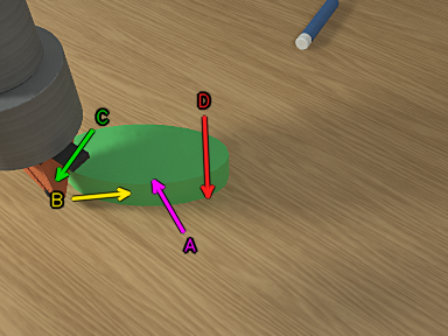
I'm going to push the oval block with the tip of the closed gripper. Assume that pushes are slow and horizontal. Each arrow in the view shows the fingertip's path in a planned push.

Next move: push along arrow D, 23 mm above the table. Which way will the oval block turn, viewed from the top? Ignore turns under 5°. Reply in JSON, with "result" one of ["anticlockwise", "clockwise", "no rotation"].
{"result": "clockwise"}
